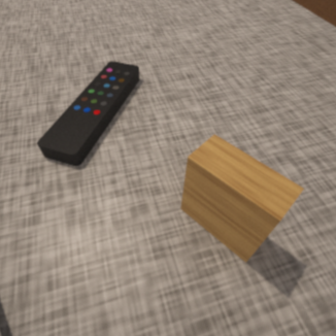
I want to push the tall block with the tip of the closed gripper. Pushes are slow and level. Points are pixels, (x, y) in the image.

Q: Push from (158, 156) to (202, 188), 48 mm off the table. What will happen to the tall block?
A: It slides, and turns counterclockwise by about 5° (seen from above).
